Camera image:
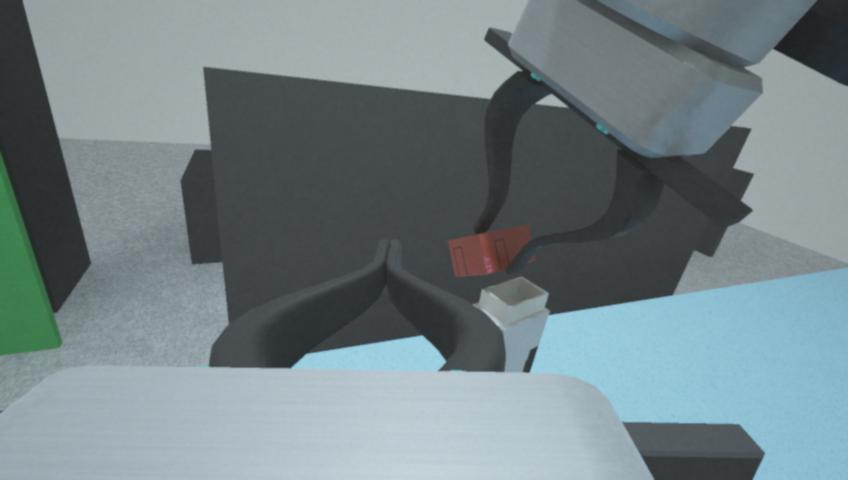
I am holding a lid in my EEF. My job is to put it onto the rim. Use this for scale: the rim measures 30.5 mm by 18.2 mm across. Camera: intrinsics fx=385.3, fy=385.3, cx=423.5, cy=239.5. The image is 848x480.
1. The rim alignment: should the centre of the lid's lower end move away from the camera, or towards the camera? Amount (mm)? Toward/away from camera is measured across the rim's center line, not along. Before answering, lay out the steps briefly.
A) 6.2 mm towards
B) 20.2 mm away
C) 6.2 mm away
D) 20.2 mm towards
Bottom at (495, 268), rim at (515, 291)
Gap along the axis ≈ 6.3 mm
Pushed straight on, it lands at (493, 279)
Its miss has a component of 5.8 px away from the camera
Scale that way ≈ 0.93 px/mm
Offset = 5.8 / 0.93 = 6.2 mm
Answer: A
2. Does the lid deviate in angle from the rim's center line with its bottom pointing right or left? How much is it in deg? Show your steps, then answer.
Bottom at (495, 268)
10 mm back along its center line: (491, 250)
If it were straight, that would be at (499, 251)
The difference has a component of 8.4 px left
At about 1.96 px/mm, that's 8.4 / 1.96 = 4.3 mm
Its tail end leans asin(4.3 / 10) = 25° that way, so its bottom points right
Answer: 25 degrees right
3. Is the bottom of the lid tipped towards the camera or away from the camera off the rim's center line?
towards
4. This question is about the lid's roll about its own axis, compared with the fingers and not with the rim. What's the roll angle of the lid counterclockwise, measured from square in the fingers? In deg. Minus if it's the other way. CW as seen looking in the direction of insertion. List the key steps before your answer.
Across its bottom, its midline runs from (470, 275) to (518, 262)
Square in the fingers, that would run from (470, 275) to (518, 262)
So it's rolled about 0°
Answer: 0
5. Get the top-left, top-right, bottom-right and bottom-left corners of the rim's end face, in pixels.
(482, 289), (521, 276), (548, 293), (509, 308)
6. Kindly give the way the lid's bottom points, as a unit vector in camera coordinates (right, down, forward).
[0.20, 0.98, -0.02]
